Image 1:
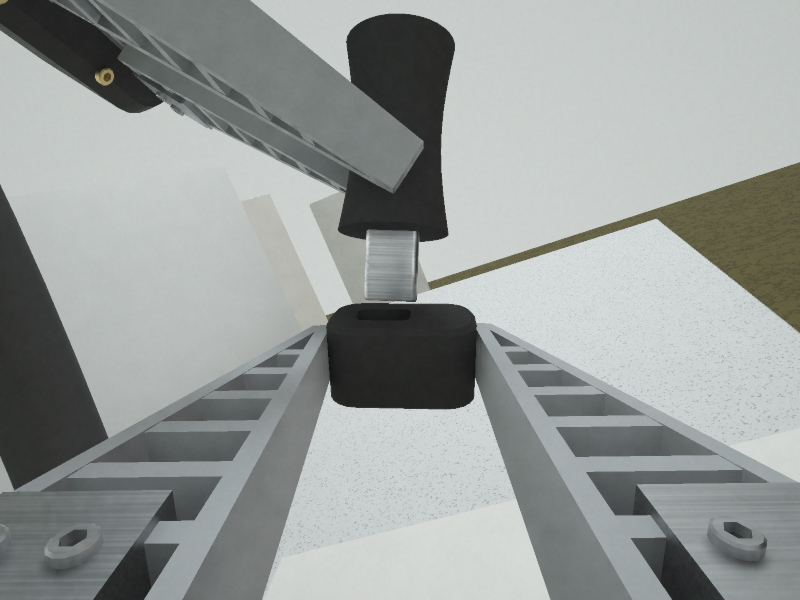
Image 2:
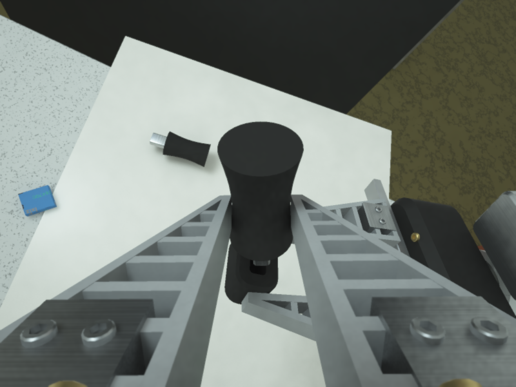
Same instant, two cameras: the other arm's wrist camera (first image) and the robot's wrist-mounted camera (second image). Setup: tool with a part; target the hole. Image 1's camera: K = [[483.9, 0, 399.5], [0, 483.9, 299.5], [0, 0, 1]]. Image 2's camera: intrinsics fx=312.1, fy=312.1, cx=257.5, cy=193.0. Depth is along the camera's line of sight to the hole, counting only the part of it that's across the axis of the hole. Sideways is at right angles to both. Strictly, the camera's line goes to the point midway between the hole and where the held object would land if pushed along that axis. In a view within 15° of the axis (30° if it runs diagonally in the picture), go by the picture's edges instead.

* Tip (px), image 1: [390, 300]
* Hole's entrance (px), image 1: [383, 314]
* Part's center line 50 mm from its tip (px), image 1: [399, 83]
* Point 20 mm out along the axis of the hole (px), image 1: [381, 227]
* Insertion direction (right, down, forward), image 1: [0.02, 0.95, 0.31]
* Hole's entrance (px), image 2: [258, 261]
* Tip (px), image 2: [261, 253]
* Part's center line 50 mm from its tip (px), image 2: [260, 167]
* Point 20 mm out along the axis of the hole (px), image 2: [275, 237]
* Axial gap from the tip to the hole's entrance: 3.5 mm
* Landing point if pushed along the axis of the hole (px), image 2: [258, 257]
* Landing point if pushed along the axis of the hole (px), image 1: [391, 314]
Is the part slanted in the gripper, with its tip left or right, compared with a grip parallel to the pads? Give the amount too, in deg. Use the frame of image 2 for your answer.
0°
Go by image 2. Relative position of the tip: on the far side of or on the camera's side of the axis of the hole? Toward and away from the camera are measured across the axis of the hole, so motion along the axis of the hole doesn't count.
Far side
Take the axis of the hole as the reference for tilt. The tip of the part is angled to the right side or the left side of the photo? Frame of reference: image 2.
It is angled to the right side.
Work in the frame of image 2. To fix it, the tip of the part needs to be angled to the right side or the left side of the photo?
It needs to be angled to the left side.
